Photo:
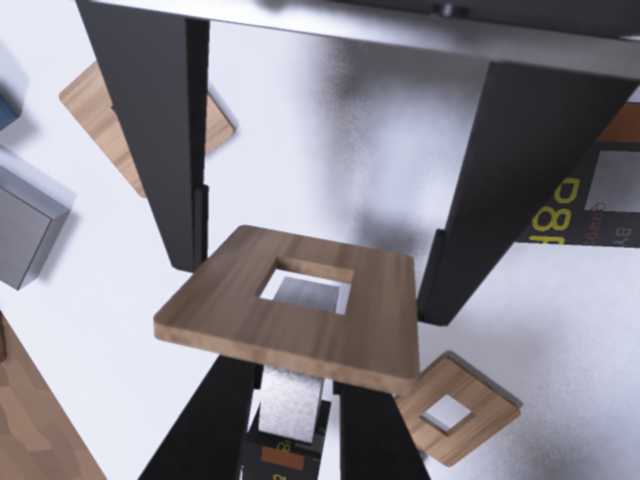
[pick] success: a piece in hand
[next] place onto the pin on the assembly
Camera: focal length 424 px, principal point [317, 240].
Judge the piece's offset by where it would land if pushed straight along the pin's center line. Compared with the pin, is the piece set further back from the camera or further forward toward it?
Further forward
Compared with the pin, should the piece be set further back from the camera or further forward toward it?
Further back
